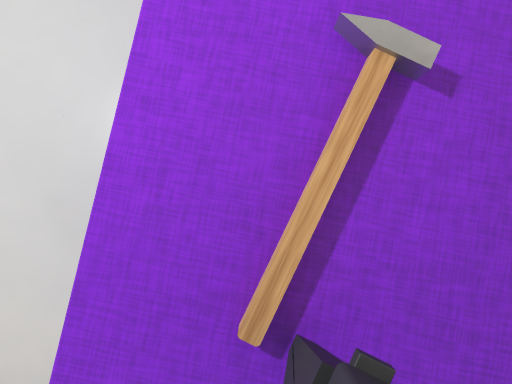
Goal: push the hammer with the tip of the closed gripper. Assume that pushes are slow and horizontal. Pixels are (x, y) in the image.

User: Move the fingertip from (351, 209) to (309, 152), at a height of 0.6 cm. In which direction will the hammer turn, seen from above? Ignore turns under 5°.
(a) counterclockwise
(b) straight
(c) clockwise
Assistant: c
